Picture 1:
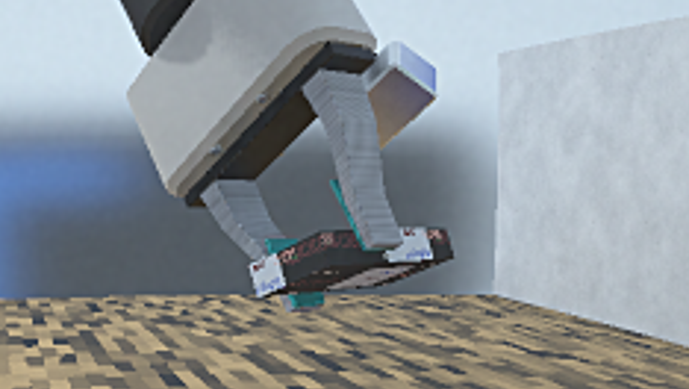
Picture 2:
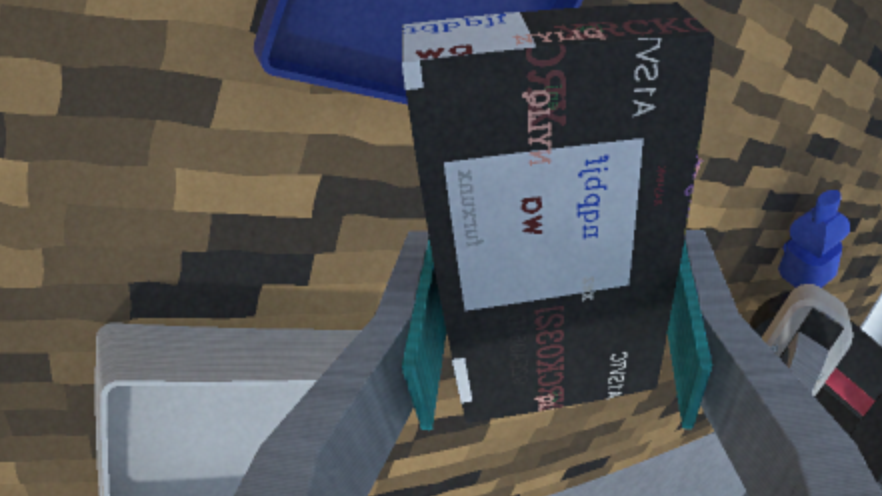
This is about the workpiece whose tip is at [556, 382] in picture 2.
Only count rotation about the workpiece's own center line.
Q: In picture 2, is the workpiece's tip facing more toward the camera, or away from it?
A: Away
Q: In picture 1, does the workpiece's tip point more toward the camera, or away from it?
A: Toward
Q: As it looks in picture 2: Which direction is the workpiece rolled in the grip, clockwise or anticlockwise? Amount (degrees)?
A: Anticlockwise, 12 degrees
